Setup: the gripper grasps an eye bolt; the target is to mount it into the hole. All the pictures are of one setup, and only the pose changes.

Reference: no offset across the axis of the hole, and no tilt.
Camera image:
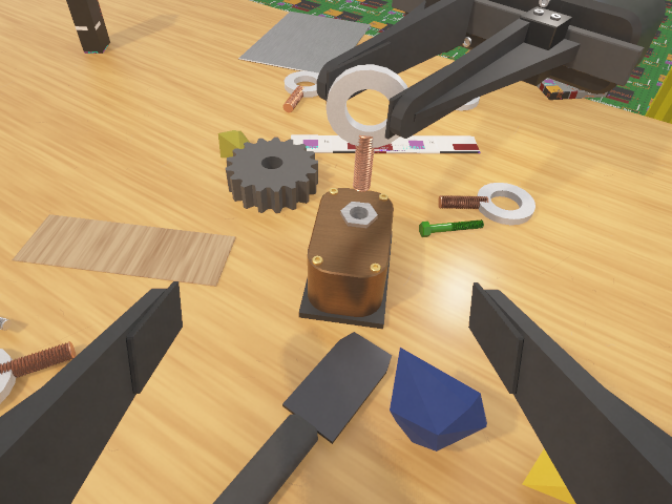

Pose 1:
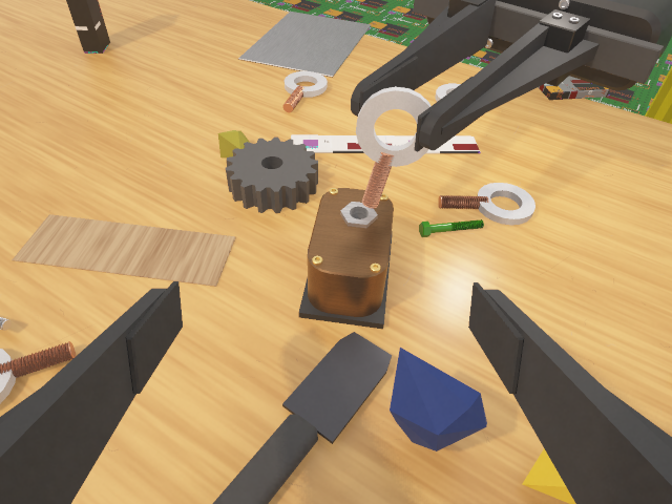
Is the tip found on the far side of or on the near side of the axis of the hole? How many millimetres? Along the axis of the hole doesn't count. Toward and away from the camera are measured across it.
2.4 mm to the far side
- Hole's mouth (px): (359, 212)
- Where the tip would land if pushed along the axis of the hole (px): (369, 210)
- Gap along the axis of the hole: 4.1 mm

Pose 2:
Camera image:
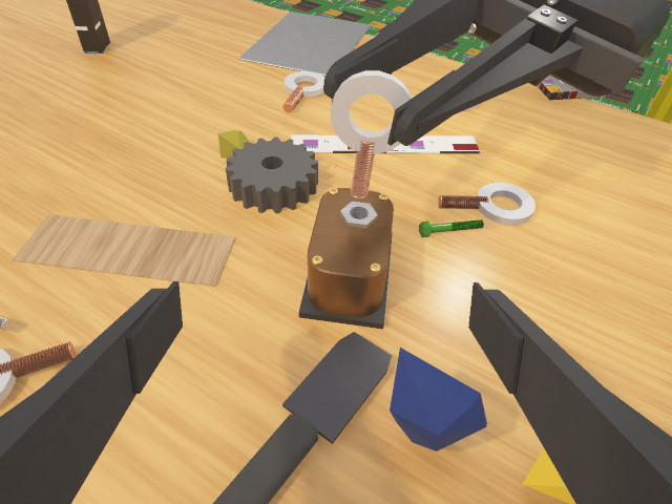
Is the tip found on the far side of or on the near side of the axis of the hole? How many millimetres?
1.0 mm to the near side
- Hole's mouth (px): (359, 212)
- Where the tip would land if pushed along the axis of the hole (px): (357, 214)
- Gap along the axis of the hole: 12.1 mm

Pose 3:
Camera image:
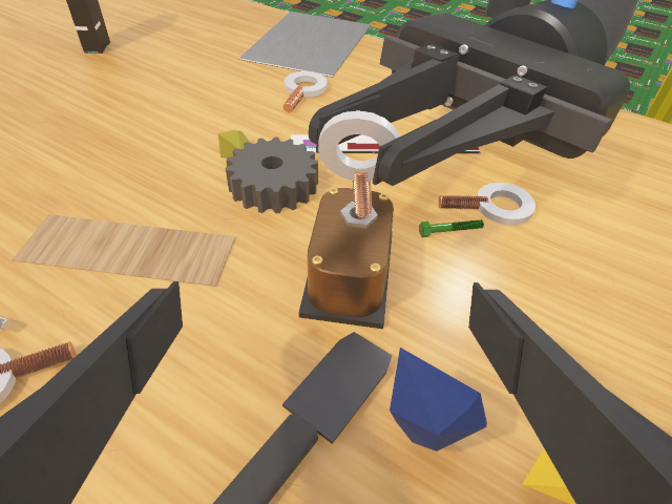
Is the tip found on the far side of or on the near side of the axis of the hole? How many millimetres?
0.8 mm to the near side
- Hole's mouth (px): (359, 212)
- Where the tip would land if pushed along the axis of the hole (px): (363, 214)
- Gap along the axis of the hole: 1.7 mm

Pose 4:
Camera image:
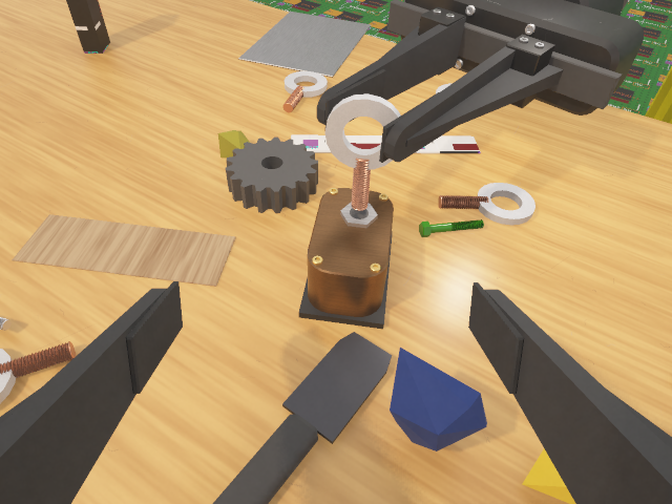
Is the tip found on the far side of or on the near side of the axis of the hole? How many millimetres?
4.5 mm to the far side
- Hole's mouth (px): (359, 212)
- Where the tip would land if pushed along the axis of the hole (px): (359, 206)
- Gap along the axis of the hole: 0.3 mm

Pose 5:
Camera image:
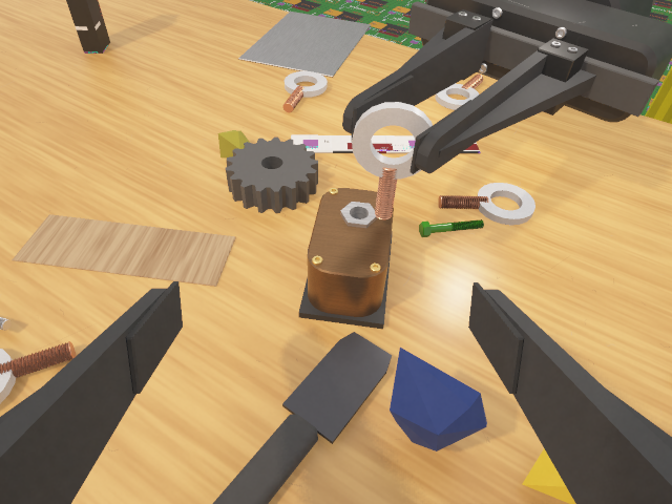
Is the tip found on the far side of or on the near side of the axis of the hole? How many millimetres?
3.3 mm to the near side
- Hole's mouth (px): (359, 212)
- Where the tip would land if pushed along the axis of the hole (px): (382, 220)
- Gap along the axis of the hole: 3.4 mm

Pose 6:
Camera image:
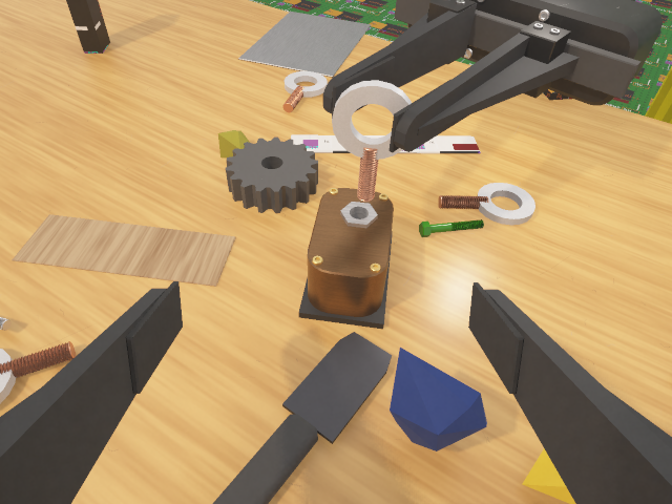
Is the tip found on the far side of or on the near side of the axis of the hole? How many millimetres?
1.6 mm to the far side
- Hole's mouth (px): (359, 212)
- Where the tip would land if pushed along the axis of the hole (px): (364, 211)
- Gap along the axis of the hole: 8.9 mm

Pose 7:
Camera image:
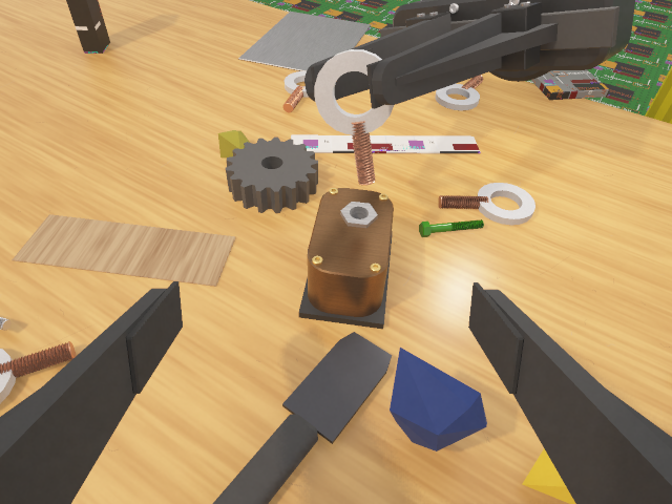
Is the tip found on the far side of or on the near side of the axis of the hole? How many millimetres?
1.0 mm to the far side
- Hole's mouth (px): (359, 212)
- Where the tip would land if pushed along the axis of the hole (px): (363, 211)
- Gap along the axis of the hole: 17.5 mm
